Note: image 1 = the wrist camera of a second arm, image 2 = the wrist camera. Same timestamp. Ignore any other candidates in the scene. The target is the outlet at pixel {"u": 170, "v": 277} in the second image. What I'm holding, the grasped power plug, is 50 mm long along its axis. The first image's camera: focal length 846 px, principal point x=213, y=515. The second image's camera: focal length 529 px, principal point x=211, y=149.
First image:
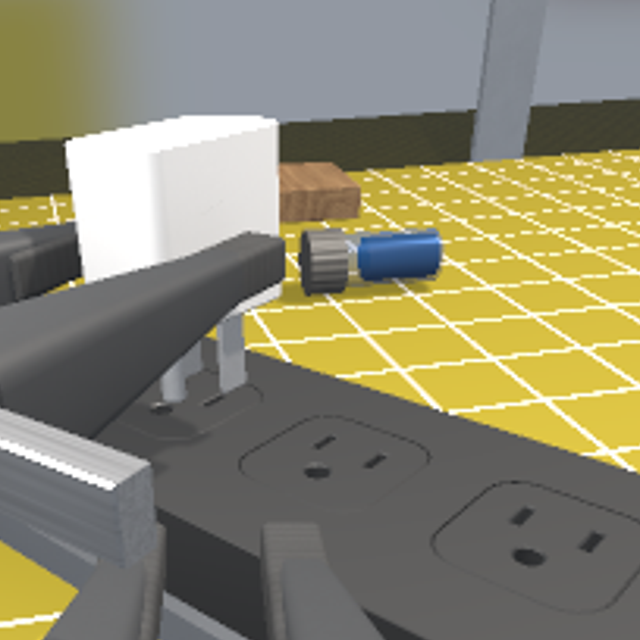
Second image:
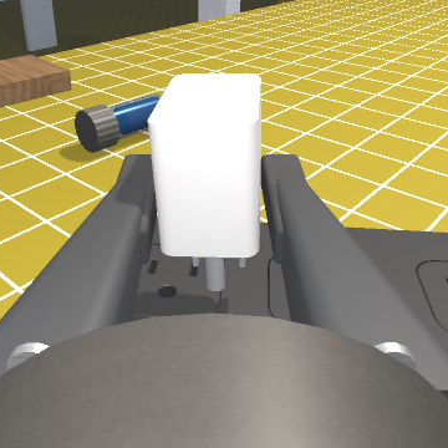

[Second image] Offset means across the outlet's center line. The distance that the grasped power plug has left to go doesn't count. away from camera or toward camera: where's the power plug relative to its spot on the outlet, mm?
toward camera, 12 mm
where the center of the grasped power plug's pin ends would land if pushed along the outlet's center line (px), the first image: x=196, y=434
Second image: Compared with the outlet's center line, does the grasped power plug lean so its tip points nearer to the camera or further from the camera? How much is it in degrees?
0°
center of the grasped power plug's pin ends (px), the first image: x=194, y=389
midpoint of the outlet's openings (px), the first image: x=179, y=399
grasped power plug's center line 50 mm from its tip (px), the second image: x=209, y=95
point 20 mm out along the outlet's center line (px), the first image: x=174, y=318
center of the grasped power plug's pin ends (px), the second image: x=218, y=272
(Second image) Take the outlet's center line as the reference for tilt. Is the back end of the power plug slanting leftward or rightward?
It slants leftward.
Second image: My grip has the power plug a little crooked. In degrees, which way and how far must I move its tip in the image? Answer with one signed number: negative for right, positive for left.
3°
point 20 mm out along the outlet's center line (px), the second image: x=168, y=220
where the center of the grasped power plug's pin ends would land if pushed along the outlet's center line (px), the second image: x=218, y=304
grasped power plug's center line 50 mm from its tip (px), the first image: x=173, y=131
